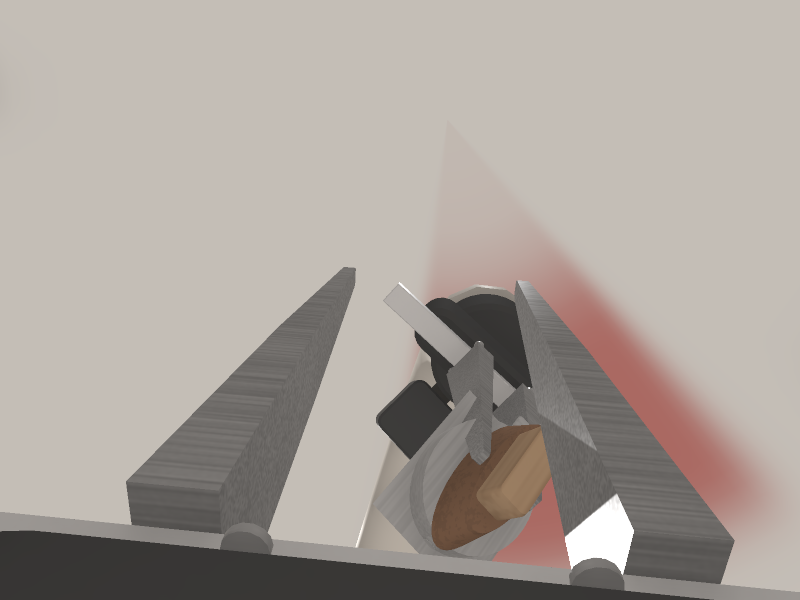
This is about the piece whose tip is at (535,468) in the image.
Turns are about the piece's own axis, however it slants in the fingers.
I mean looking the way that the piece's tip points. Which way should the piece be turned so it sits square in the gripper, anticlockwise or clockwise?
Clockwise
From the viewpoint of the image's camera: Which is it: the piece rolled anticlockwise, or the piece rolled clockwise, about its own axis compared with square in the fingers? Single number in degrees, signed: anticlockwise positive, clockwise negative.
-5.1
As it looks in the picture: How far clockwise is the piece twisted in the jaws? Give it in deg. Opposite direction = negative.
5.1
